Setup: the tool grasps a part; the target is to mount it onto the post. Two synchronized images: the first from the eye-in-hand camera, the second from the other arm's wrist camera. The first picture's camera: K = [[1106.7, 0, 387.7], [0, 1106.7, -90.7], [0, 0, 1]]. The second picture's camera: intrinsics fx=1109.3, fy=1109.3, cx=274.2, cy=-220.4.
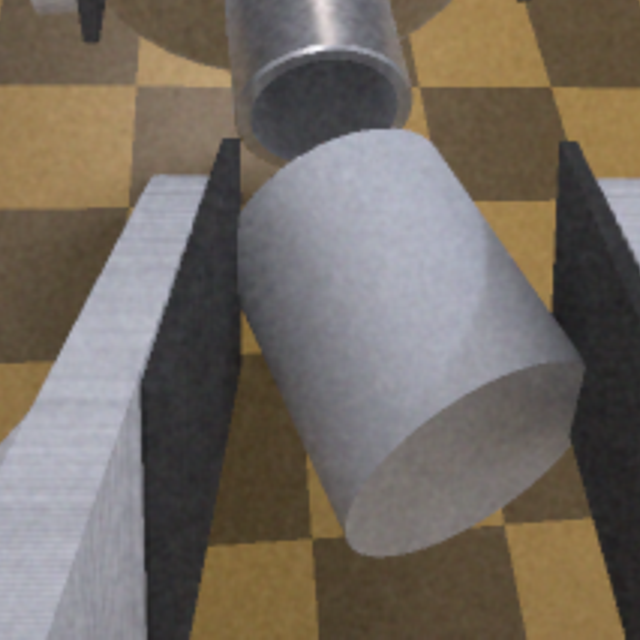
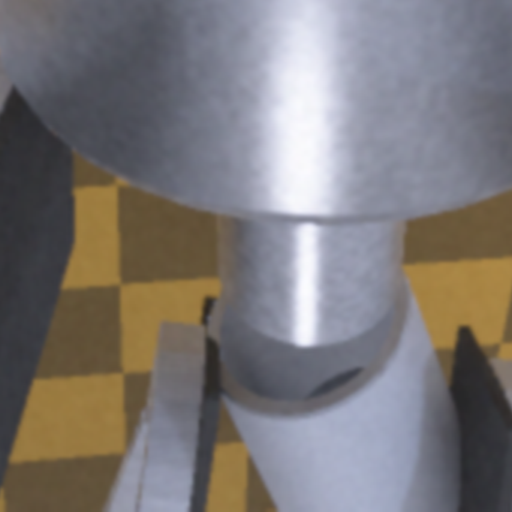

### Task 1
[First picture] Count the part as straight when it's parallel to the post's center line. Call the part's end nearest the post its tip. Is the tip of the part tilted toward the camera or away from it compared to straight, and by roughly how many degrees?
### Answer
Toward the camera, 2.6°

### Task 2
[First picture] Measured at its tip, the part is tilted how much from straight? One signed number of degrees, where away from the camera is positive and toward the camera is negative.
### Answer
-2.6°

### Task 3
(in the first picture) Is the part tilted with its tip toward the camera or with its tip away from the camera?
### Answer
It's tilted 2.6° with its tip toward the camera.

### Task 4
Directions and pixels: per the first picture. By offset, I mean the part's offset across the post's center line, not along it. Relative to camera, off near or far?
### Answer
Far

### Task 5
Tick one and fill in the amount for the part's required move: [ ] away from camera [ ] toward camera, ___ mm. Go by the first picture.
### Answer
Toward camera, 3.0 mm

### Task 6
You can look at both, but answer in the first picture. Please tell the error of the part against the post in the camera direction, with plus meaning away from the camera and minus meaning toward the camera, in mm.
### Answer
+3.0 mm

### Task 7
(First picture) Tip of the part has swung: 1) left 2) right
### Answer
1

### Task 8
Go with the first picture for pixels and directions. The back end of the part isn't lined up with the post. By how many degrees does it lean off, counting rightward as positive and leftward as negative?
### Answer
+17.3°
